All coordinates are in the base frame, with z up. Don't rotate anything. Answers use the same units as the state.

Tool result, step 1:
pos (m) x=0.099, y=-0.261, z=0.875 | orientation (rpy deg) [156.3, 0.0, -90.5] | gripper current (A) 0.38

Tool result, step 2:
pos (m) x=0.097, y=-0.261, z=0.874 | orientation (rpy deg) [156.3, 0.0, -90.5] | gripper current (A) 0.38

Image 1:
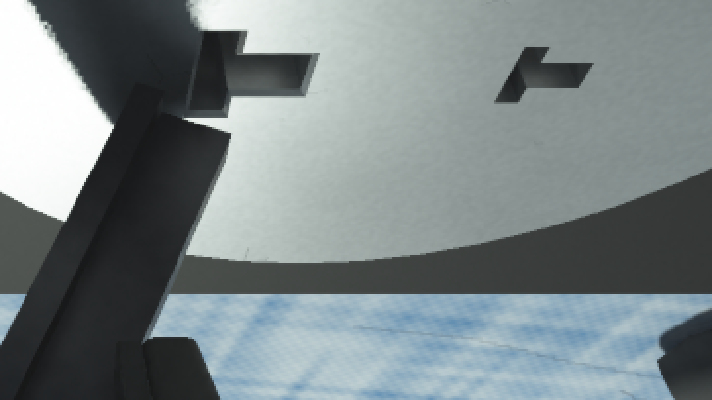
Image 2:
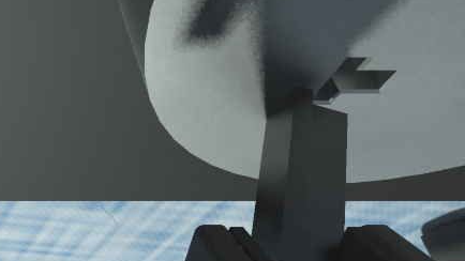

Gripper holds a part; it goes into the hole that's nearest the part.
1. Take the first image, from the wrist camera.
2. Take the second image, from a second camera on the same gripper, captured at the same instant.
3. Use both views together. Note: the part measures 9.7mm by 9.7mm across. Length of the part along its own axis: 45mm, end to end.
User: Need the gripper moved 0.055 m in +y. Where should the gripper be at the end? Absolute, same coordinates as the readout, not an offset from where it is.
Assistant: x=0.097, y=-0.206, z=0.874
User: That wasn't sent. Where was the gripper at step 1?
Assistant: x=0.099, y=-0.261, z=0.875
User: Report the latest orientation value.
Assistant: [156.3, 0.0, -90.5]
